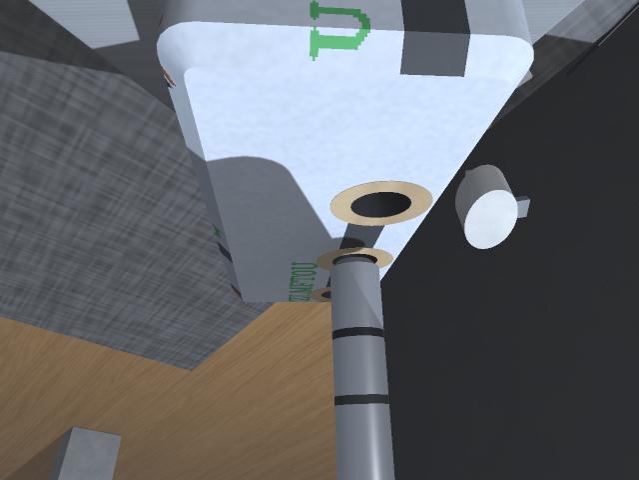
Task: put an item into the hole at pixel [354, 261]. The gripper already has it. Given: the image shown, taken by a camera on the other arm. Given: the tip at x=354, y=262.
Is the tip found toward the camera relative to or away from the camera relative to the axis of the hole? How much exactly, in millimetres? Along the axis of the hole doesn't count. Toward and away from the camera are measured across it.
7.0 mm toward
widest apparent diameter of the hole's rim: 45 px
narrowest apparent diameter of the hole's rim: 15 px
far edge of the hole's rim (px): x=355, y=268
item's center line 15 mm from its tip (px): x=360, y=382
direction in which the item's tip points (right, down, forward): [-0.02, -0.93, 0.36]
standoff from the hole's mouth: 2.6 mm
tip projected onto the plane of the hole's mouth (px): x=353, y=244
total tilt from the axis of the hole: 0 degrees
